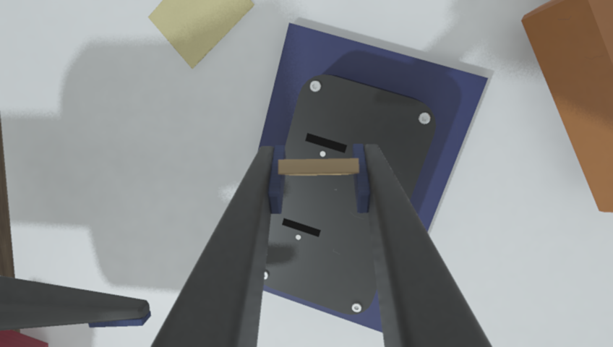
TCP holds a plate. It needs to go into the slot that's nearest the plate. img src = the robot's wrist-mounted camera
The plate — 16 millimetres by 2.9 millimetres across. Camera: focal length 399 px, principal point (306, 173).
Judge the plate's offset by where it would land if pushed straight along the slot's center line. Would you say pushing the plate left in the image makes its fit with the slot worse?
No
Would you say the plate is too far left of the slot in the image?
No
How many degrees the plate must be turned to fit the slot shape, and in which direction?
18° clockwise
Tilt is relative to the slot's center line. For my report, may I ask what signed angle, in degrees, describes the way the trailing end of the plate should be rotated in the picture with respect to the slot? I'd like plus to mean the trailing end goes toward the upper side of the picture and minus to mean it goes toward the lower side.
-14°
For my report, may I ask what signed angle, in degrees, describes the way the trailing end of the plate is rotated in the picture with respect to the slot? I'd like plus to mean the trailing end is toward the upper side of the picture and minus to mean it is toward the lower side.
+14°
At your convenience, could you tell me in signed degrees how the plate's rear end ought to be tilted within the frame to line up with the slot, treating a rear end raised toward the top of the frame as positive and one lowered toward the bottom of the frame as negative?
-14°
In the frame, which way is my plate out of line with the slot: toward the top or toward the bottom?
bottom
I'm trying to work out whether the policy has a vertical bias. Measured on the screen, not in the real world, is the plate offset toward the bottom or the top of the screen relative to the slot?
Bottom
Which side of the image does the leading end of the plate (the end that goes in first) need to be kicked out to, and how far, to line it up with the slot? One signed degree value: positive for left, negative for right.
-8°
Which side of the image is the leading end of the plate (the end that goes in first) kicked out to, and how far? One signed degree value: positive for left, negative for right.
8°
